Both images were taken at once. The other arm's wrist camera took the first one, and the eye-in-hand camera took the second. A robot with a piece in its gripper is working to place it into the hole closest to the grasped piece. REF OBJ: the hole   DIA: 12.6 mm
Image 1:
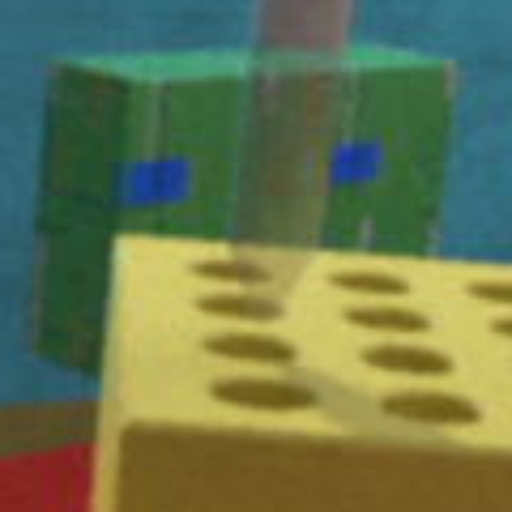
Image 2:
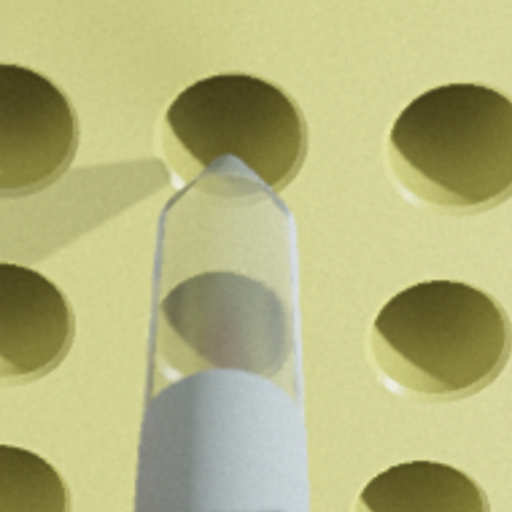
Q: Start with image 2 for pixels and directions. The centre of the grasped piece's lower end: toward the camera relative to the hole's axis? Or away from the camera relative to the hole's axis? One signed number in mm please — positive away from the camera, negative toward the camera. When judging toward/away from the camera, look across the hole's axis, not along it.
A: 1.0
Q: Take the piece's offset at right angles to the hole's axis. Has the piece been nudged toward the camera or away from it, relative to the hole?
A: Away from it
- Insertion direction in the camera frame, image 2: [0.00, -0.38, 0.93]
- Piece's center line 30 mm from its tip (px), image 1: [291, 90]
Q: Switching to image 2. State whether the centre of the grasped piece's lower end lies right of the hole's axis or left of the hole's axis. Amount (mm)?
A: Left, 0.4 mm
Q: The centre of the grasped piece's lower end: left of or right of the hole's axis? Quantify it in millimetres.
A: Left, 0.4 mm
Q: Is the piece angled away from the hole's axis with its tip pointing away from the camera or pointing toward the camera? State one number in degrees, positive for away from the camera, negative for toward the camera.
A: -2
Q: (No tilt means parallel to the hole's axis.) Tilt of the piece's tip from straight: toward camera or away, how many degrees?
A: Toward, 2°
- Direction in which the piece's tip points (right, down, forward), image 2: [0.01, -0.40, 0.92]
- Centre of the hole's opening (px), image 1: [250, 346]
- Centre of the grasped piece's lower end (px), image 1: [261, 321]
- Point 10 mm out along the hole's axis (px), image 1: [257, 270]
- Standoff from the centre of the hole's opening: 3.4 mm
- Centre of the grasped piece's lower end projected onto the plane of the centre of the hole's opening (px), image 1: [258, 347]
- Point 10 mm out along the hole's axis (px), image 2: [232, 197]
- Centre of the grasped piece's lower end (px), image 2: [227, 169]
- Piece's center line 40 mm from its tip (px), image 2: [221, 476]
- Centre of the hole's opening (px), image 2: [231, 140]
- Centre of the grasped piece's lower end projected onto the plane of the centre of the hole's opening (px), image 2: [227, 150]
